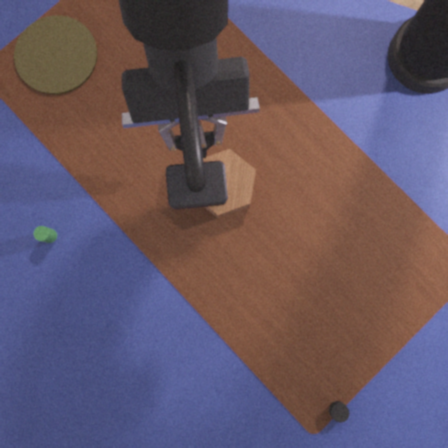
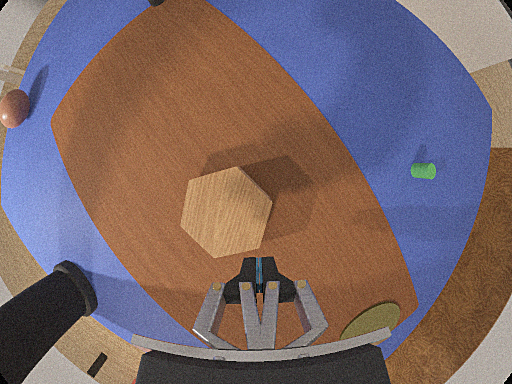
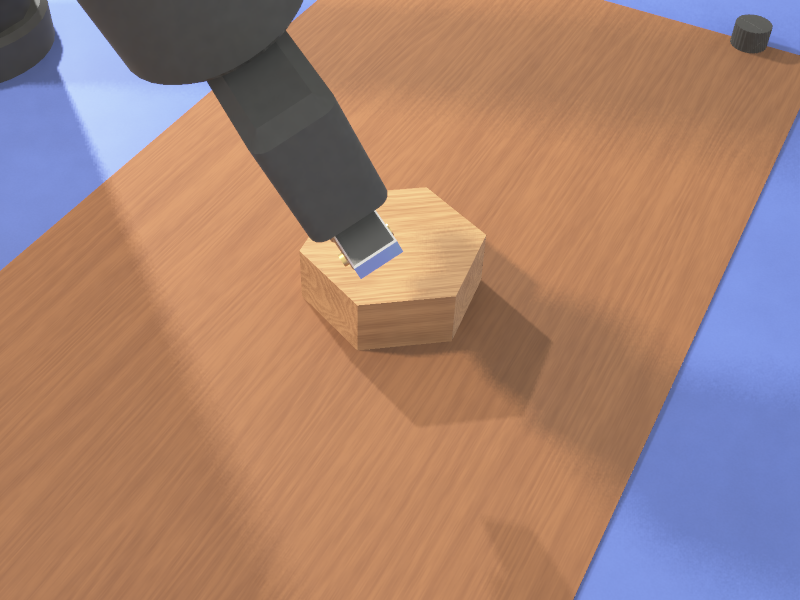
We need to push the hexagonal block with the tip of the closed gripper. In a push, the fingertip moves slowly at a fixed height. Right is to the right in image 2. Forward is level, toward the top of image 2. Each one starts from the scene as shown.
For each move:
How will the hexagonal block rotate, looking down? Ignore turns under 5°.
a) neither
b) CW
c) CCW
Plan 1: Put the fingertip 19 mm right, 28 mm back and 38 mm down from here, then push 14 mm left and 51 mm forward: c
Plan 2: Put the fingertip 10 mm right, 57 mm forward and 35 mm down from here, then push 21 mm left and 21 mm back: a
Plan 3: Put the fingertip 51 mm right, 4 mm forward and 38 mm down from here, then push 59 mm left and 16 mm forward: a
